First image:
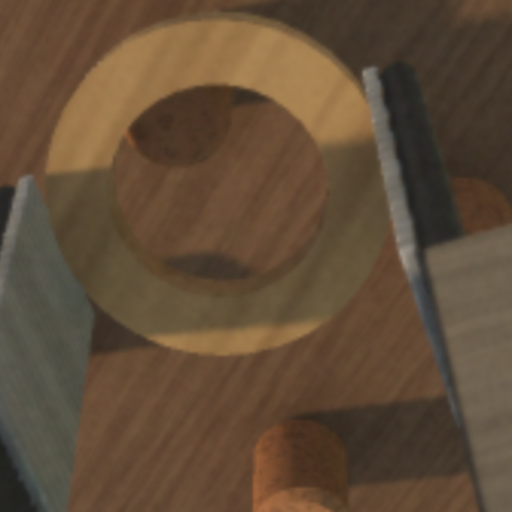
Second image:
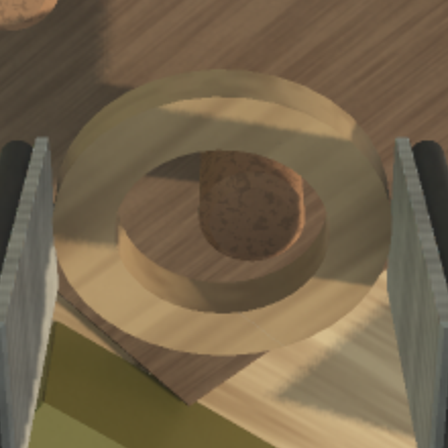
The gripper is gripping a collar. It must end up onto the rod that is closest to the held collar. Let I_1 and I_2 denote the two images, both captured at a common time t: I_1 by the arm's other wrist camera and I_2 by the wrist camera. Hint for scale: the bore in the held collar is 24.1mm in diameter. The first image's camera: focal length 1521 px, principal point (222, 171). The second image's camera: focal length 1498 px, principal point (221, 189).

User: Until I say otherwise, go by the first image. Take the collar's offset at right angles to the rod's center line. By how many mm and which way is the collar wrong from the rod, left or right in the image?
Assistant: 6 mm right
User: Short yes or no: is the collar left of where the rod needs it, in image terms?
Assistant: No
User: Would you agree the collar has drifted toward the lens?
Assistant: No
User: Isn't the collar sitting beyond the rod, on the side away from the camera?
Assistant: Yes
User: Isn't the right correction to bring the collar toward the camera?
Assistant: Yes
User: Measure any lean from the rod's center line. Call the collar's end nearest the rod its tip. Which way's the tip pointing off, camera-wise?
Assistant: Away from the camera.
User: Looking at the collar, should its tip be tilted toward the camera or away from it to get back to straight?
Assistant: toward
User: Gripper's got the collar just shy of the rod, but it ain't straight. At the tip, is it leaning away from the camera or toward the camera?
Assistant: Away
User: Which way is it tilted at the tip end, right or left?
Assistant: right
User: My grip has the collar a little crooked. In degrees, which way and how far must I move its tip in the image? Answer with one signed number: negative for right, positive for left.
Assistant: 3°
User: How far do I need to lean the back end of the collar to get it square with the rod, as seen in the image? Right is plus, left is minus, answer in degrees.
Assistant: 3°
